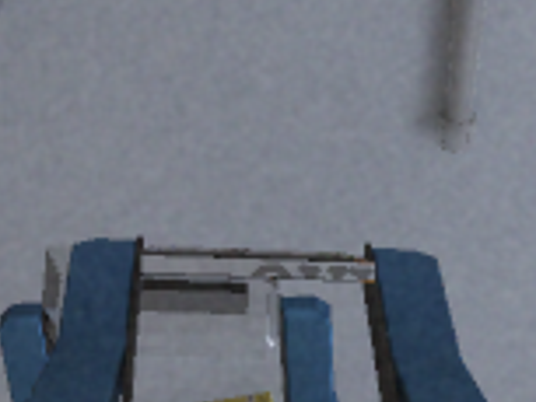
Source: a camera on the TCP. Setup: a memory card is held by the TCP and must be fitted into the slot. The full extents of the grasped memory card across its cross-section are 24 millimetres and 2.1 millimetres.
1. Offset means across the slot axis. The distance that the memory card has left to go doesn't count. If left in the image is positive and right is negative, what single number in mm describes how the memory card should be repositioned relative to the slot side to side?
+12.0 mm
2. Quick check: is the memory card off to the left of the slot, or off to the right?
It's off to the right.
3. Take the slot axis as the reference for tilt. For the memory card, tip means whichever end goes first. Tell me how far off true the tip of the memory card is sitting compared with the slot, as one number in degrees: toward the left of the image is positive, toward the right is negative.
2.5°
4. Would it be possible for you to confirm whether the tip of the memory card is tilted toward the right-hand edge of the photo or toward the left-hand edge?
It is tilted toward the left-hand edge.
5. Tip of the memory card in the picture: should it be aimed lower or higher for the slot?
lower
